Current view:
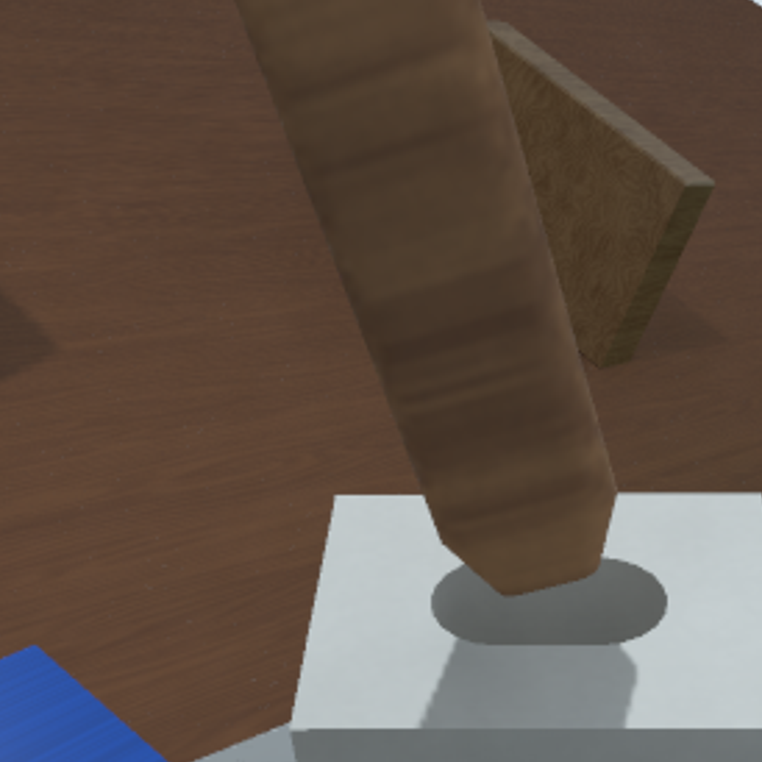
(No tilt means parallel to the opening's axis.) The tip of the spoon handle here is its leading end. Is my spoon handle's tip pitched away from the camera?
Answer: No.

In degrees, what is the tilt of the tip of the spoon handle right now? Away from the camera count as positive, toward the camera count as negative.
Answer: -7°

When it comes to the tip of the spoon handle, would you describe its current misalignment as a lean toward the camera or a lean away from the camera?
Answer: Toward

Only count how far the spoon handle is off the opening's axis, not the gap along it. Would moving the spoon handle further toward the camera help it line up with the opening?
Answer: No

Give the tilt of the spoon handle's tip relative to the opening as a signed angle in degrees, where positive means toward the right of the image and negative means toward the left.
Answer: +16°

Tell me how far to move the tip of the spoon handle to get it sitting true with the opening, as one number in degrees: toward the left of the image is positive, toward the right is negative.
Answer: 16°

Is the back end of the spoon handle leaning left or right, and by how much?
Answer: Left, 16°
